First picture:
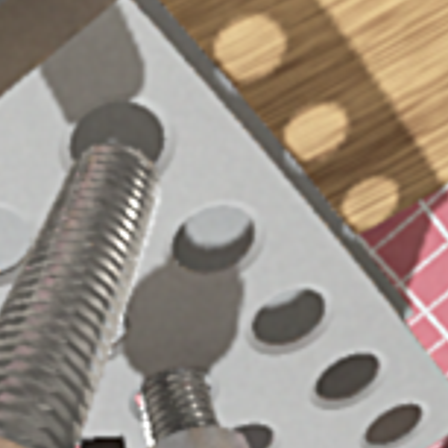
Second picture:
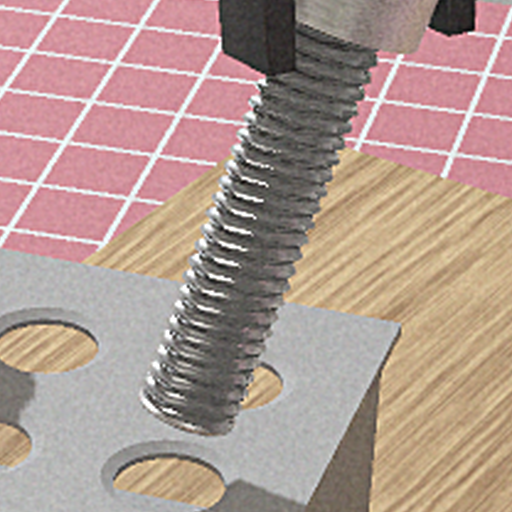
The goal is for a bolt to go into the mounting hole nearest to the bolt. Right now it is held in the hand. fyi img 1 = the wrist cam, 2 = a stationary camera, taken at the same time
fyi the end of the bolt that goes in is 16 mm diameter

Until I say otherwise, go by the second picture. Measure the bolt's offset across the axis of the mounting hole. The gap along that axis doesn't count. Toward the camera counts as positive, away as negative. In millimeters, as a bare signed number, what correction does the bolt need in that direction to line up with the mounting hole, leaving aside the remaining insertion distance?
1.1
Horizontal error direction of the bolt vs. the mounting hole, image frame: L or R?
R
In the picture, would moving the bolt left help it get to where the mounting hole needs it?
Yes
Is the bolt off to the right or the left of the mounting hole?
It's off to the right.
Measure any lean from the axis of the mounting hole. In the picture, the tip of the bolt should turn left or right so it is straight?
right
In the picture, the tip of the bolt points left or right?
left
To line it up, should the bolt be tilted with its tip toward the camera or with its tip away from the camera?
Tilt it 12° with its tip away from the camera.
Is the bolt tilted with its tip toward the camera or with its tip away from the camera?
It's tilted 12° with its tip toward the camera.
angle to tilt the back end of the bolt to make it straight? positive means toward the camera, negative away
+12°
